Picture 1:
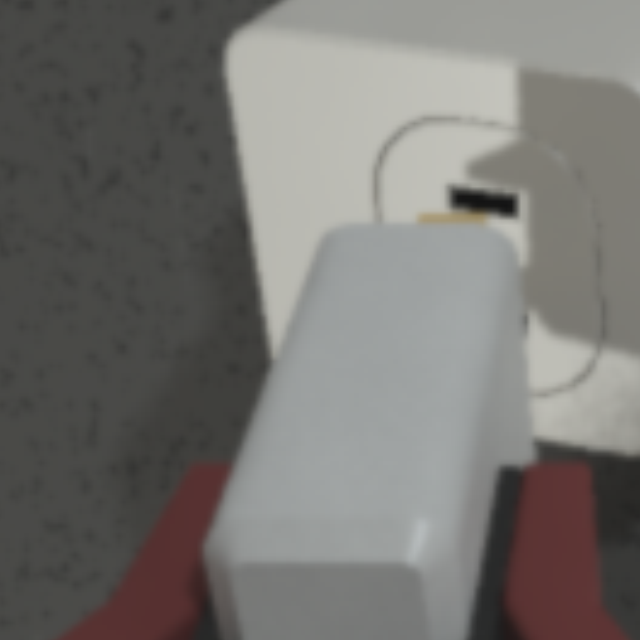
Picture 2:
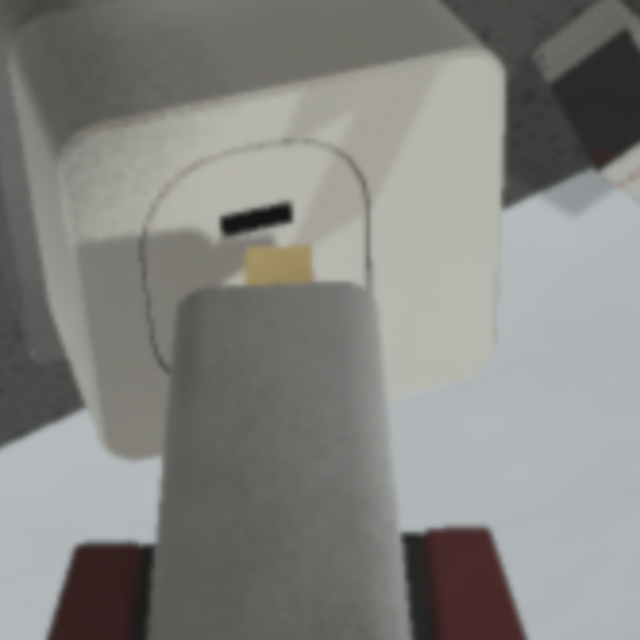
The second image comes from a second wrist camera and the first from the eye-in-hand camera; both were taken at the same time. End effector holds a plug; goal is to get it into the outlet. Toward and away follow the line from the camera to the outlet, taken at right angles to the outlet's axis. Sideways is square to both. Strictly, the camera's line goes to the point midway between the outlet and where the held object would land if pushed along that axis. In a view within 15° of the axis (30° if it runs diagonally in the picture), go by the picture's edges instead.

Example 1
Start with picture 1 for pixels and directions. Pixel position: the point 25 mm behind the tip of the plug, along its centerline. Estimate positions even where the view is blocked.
[424, 419]
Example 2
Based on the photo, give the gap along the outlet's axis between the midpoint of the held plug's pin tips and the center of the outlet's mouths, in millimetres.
5.3
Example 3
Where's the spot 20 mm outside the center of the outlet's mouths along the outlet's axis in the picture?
[397, 358]
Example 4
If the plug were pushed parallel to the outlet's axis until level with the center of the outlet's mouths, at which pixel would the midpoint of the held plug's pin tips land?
[482, 255]
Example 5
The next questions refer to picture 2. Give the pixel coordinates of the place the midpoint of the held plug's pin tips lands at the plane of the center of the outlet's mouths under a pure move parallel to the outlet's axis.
[266, 276]
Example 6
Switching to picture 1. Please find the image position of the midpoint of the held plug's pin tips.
[459, 279]
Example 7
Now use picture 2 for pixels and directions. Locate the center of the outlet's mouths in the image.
[260, 272]
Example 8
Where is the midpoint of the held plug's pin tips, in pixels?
[282, 305]
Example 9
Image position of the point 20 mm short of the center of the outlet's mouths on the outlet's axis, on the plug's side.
[327, 388]
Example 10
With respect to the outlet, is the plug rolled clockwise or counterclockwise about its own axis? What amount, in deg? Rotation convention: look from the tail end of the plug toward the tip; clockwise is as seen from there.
0°
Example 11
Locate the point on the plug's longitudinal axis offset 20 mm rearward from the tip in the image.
[284, 435]
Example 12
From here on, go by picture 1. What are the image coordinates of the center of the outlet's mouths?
[488, 262]
